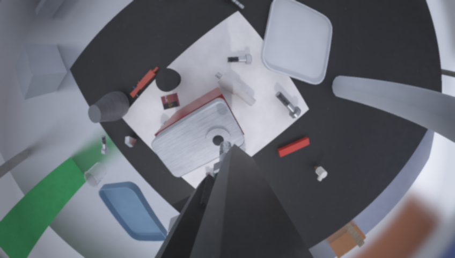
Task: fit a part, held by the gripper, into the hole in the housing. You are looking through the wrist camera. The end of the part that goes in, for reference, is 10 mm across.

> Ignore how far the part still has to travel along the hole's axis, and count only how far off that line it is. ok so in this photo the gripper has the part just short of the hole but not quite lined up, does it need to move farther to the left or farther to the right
farther to the left

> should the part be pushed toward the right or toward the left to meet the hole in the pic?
toward the left

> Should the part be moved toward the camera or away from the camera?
away from the camera

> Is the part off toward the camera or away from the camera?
toward the camera

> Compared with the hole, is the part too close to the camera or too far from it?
Too close
